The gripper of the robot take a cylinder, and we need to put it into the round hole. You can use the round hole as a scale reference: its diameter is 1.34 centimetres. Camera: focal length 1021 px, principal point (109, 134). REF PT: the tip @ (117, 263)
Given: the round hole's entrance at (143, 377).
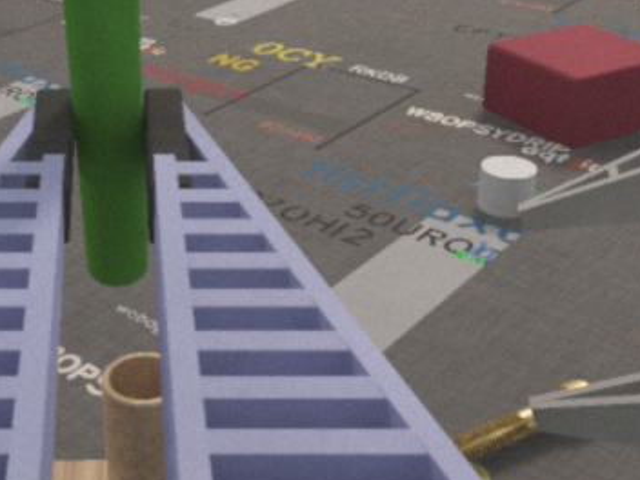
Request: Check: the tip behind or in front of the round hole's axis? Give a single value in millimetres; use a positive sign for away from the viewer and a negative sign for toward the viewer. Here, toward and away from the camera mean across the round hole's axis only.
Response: +11.6
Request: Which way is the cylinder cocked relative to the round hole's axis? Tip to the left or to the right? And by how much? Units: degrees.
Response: 0 deg
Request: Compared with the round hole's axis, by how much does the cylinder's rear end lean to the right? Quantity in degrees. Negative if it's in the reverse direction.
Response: 0
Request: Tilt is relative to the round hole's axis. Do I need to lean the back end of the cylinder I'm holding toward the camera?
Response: No.
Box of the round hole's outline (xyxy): [108, 355, 179, 400]
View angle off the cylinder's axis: 42 deg
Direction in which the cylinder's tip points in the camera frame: [0.05, 0.75, 0.65]
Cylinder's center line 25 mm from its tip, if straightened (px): (110, 144)
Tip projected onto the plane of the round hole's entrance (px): (122, 341)
